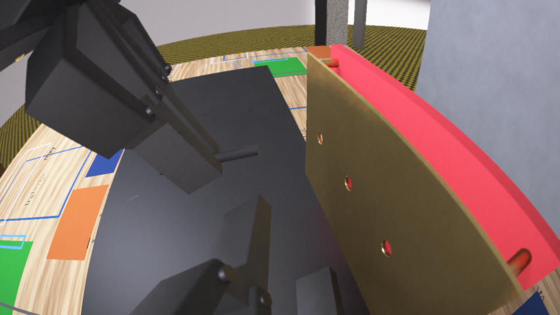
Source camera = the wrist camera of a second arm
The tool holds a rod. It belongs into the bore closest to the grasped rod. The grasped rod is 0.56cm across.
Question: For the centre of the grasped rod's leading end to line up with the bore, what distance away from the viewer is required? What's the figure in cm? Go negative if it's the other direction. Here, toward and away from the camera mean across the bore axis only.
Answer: +0.02
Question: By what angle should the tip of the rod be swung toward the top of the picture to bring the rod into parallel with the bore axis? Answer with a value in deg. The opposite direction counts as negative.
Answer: 0
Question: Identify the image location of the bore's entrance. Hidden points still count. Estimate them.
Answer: (320, 138)
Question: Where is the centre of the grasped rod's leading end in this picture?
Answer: (258, 149)
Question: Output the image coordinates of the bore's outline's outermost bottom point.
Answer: (321, 143)
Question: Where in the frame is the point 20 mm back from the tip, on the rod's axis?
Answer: (220, 157)
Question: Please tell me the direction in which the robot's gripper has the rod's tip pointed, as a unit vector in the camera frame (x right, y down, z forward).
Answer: [0.97, -0.20, 0.16]
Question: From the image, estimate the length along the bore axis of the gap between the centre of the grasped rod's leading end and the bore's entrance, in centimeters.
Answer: 3.40 cm
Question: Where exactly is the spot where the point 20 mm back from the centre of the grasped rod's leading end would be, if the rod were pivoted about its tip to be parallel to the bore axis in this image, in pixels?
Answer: (220, 157)
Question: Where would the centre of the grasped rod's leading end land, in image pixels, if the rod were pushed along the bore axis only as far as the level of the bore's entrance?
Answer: (320, 137)
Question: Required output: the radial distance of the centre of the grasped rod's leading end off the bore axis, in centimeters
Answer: 0.04 cm
